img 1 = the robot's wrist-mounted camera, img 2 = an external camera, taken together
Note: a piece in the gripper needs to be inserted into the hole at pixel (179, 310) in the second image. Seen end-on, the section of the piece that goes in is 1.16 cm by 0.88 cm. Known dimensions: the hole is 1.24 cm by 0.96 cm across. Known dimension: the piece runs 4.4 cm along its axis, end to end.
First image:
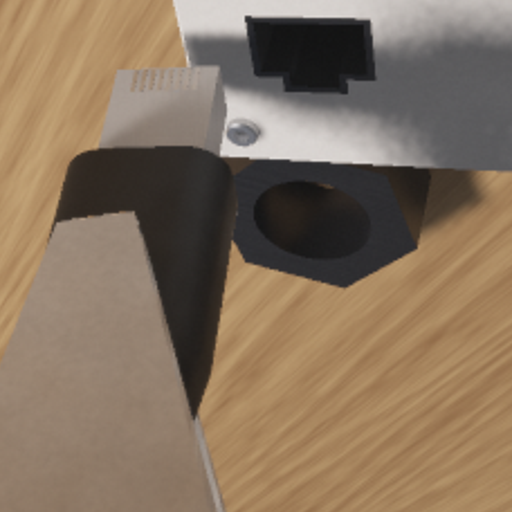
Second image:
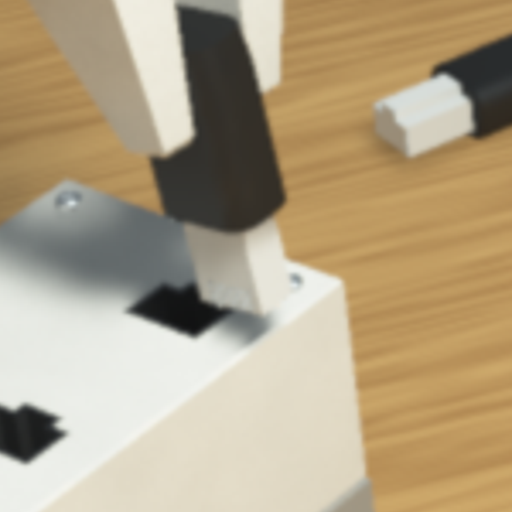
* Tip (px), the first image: (173, 88)
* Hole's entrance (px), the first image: (310, 48)
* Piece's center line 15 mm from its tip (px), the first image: (152, 184)
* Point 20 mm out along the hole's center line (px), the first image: (274, 179)
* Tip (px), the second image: (247, 297)
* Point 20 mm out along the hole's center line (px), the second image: (162, 194)
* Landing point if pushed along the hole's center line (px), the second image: (253, 340)
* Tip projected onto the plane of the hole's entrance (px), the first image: (188, 43)
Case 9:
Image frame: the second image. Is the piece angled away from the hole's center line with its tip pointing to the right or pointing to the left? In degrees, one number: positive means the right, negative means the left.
5.5
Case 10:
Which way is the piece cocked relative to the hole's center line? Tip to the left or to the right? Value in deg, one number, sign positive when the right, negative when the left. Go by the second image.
5.5
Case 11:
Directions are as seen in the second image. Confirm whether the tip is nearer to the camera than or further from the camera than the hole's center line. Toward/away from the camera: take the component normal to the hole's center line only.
Nearer
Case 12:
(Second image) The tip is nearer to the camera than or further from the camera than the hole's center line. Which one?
Nearer
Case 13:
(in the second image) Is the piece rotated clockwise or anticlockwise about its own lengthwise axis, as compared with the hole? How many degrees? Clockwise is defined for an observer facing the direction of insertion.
0.0 deg
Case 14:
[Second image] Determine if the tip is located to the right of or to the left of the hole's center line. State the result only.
Right
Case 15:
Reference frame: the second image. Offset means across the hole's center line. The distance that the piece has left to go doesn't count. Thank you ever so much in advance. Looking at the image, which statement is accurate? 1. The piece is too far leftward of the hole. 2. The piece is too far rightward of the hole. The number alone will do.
2
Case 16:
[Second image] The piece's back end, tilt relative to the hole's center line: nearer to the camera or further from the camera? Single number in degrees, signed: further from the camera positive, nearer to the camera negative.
3.1
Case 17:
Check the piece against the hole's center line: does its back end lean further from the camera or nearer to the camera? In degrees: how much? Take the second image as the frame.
Further, 3.1 deg
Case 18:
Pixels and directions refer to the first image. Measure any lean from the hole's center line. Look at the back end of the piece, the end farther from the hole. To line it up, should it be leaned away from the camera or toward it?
Away
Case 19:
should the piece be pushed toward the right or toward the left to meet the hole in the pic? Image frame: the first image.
toward the right
